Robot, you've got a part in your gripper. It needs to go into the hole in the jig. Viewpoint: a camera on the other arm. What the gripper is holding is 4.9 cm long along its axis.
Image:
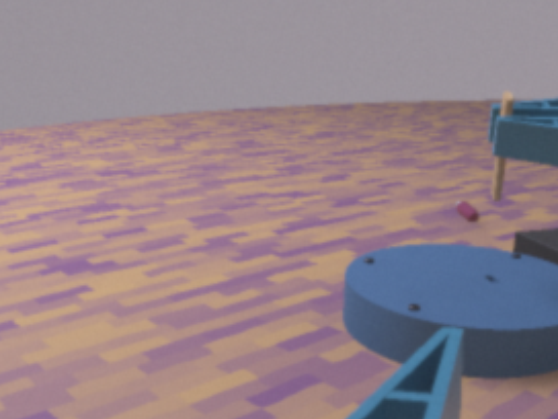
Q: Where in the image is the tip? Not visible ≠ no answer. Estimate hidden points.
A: [495, 196]
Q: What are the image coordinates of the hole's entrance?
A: [492, 279]
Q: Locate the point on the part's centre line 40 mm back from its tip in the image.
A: [506, 114]
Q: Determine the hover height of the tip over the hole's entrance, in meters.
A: 0.039 m
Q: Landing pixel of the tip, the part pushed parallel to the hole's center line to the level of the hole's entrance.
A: [486, 279]
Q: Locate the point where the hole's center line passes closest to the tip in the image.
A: [502, 196]
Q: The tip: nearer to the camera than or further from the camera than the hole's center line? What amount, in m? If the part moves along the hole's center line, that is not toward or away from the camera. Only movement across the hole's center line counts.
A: Unclear from this view: probably between 0.006 m nearer and 0.007 m further. I'd look again from closer, or from another side.
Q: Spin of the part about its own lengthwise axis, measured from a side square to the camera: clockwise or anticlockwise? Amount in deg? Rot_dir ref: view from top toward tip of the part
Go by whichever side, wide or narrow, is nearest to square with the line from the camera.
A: Unclear from this view: somewhere between 8° anticlockwise and 56° anticlockwise. A closer look or another angle would help.
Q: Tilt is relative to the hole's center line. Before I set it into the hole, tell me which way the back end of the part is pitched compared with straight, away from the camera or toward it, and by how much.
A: Toward the camera by 18°
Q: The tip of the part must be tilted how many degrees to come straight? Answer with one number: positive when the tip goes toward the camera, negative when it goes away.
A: +18°
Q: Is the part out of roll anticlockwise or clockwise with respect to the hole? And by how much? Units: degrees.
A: Can't tell exactly from this view: probably between 52° clockwise and 4° clockwise. A closer look or another angle would help.
